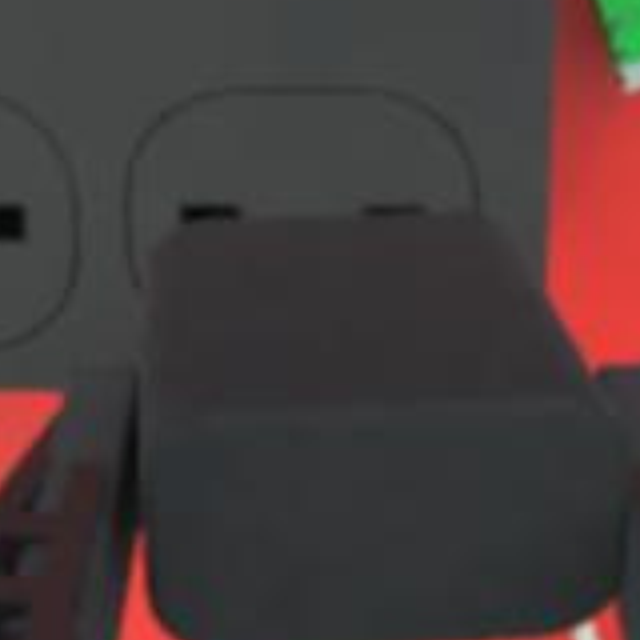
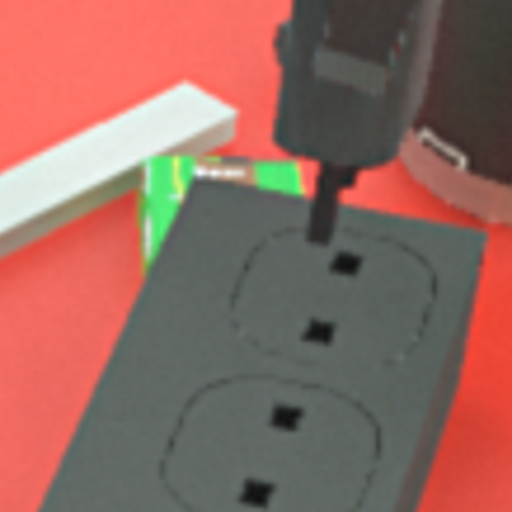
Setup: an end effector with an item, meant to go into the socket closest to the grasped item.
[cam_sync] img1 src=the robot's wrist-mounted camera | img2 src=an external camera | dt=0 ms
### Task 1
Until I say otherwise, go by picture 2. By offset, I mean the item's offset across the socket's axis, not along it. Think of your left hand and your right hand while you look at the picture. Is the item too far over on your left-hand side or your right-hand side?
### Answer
It's too far over on the left-hand side.

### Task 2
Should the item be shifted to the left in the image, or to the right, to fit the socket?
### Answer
It should be shifted to the right.

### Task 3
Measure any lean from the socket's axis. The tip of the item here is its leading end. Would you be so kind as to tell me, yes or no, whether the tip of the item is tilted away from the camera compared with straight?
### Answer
No

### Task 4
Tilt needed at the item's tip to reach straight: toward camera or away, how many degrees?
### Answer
Away, 6°

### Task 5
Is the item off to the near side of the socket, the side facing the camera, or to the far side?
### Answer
far

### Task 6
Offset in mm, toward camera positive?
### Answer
-2.7 mm

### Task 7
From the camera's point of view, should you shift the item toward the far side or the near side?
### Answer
The near side
